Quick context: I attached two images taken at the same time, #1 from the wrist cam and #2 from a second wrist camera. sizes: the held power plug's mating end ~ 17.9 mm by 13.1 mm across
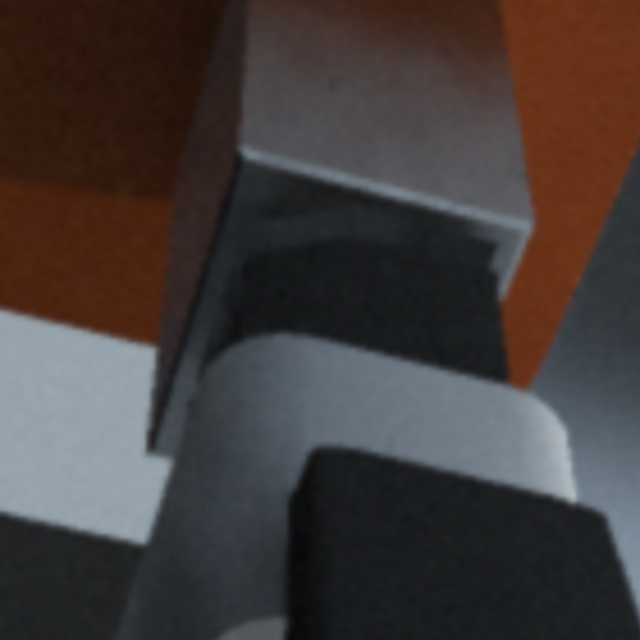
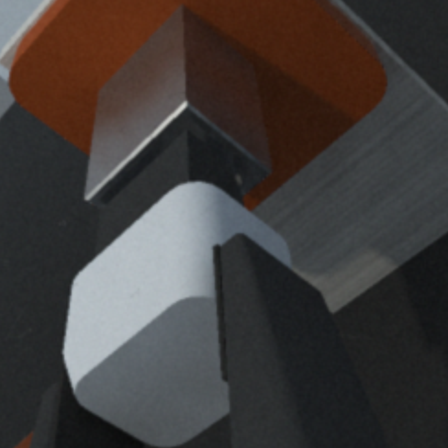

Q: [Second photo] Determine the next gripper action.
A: It's lined up and straight, so guide it straight in.
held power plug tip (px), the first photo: (331, 372)
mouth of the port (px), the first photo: (331, 347)
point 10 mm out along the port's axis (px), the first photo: (331, 454)
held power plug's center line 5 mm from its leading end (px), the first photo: (331, 425)
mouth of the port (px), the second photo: (177, 187)
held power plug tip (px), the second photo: (177, 197)
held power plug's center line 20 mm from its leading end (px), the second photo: (179, 293)
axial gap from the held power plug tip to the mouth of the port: 2.4 mm
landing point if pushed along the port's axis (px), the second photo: (177, 187)
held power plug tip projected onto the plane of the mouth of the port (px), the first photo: (331, 347)
